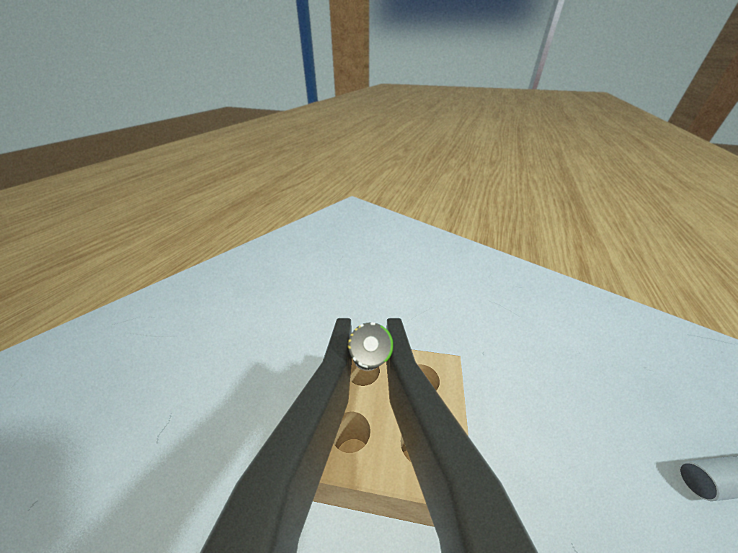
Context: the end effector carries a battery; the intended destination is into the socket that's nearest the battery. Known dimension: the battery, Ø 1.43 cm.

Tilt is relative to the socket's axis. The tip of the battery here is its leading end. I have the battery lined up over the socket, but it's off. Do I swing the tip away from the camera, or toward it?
Toward the camera.

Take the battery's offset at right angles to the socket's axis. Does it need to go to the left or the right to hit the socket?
left

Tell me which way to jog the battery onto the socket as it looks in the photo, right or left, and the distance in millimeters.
Left, 2.2 millimeters

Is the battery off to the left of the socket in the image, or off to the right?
It's off to the right.

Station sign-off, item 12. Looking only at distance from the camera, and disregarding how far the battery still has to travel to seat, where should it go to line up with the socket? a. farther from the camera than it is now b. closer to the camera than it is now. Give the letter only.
b
